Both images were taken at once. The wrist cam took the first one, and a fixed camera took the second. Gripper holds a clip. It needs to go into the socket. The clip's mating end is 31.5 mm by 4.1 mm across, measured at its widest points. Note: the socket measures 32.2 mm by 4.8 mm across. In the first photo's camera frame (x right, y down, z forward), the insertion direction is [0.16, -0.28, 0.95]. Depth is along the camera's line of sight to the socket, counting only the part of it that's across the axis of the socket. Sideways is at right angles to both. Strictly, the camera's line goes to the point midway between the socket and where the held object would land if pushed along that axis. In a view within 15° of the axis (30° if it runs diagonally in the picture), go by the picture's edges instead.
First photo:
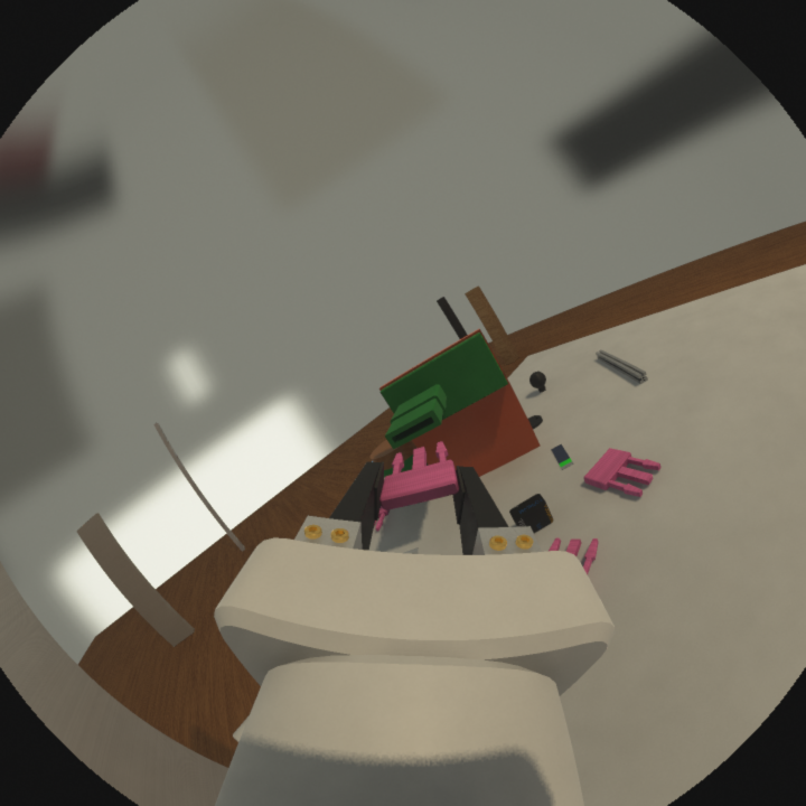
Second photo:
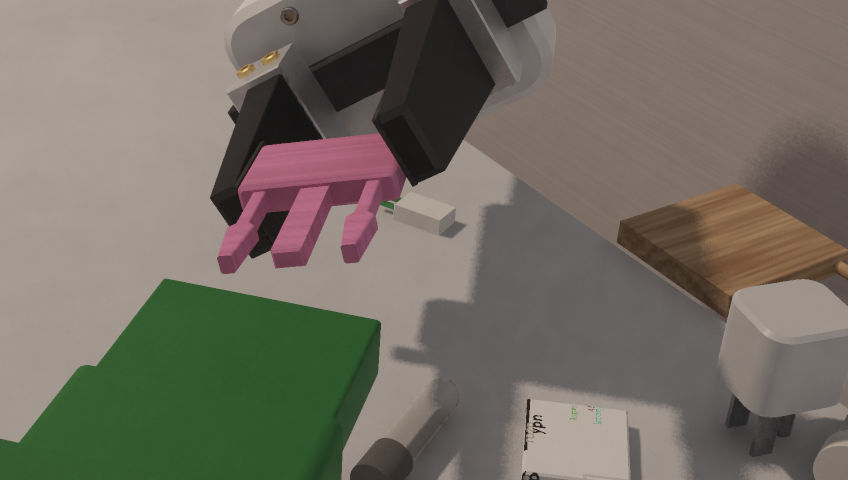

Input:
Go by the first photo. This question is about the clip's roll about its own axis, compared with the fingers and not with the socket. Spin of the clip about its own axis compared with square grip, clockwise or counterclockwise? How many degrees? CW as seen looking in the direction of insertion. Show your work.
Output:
Across its tip, its midline runs from (397, 456) to (443, 444)
Square in the fingers, that would run from (395, 449) to (444, 451)
So it's rolled about 20° counterclockwise
Answer: 20° counterclockwise
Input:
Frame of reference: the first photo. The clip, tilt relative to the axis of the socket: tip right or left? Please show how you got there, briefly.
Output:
Tip at (420, 450)
50 mm back along its center line: (418, 497)
If it were straight, that would be at (407, 499)
The difference has a component of 10.1 px right
At about 2.28 px/mm, that's 10.1 / 2.28 = 4.4 mm
Its rear end leans asin(4.4 / 50) = 5° that way, so its tip points left
Answer: left
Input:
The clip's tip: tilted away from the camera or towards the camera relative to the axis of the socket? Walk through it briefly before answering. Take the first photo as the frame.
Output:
If it were straight, the clip would be seen about 26° from end-on
It's seen about 24° from end-on
Its rear end leans 26 - 24 = 2° towards the camera, so its tip points away from the camera
Answer: away
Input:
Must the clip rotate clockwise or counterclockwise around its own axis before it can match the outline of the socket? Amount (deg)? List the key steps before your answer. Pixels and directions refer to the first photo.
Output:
Across its tip, its midline runs from (397, 456) to (443, 444)
Matched to the socket, that would run from (399, 461) to (441, 439)
So it's rolled about 14° clockwise
Answer: 14° counterclockwise
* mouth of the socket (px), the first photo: (412, 430)
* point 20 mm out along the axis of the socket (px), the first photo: (408, 442)
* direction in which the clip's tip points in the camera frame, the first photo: [0.06, -0.26, 0.96]
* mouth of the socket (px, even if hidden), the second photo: (269, 327)
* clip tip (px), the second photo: (287, 259)
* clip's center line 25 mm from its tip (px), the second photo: (314, 200)
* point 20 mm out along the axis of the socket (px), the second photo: (305, 267)
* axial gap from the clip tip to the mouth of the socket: 29.2 mm
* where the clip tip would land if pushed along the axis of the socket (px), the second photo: (234, 343)
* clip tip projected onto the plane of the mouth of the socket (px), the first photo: (424, 432)
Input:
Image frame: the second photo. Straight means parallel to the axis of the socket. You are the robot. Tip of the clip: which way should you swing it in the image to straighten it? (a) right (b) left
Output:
b
